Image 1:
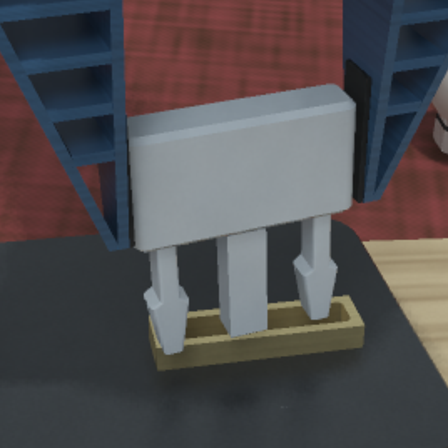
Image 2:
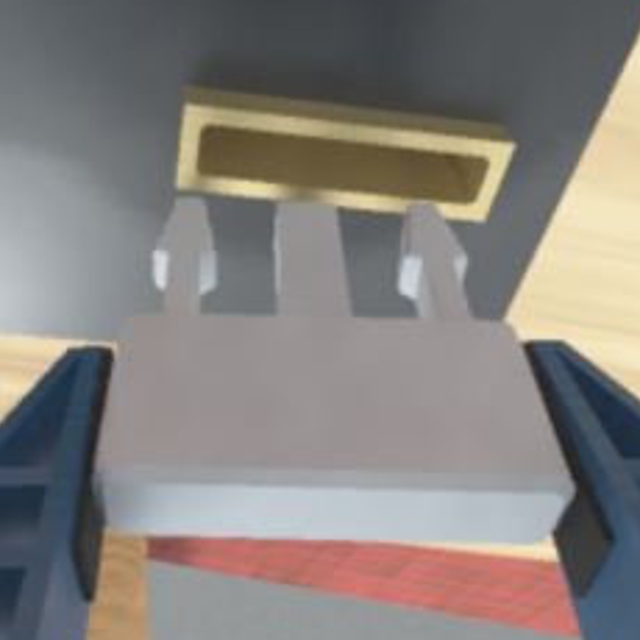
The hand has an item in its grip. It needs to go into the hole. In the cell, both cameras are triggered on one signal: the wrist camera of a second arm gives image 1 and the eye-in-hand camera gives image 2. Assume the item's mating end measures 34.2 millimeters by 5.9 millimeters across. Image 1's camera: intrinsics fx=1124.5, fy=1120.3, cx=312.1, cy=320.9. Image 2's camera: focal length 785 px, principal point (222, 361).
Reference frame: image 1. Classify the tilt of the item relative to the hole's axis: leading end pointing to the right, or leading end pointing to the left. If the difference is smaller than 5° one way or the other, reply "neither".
neither
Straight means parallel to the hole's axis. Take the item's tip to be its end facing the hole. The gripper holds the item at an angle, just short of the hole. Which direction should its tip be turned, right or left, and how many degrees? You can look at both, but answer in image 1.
Left, 2 degrees
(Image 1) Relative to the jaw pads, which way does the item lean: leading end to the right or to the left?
Right
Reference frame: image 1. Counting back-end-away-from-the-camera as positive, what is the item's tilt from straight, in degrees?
-3 degrees
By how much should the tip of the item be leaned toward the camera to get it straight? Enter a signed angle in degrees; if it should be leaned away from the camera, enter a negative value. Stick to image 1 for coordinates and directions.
3°
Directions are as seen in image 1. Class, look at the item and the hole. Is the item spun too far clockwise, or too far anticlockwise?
anticlockwise
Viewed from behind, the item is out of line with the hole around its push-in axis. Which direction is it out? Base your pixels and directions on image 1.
Counterclockwise
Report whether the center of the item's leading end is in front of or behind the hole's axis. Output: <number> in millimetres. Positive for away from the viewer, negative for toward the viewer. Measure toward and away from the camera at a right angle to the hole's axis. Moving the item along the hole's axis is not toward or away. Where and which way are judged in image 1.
-7
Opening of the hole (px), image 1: (256, 320)
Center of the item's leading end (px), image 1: (243, 326)
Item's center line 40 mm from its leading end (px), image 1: (237, 124)
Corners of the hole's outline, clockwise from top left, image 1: (160, 320), (342, 301), (352, 320), (166, 341)
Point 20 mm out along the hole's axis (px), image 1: (259, 226)
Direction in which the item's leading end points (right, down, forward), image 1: [-0.01, 0.80, 0.60]
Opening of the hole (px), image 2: (343, 166)
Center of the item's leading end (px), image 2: (304, 221)
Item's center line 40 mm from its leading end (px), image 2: (327, 489)
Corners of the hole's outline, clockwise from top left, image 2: (200, 122), (493, 157), (474, 206), (194, 175)
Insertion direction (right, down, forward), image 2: [-0.03, -0.66, 0.75]
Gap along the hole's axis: 3 mm
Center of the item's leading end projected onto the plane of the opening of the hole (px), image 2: (301, 207)
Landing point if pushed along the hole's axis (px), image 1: (243, 341)
